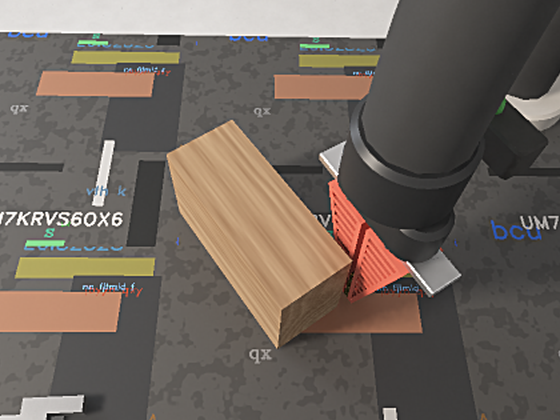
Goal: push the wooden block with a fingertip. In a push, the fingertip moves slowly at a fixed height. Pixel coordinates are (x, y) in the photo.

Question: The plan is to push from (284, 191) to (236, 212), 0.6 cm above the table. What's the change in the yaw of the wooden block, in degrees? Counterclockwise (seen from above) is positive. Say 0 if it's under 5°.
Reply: 22
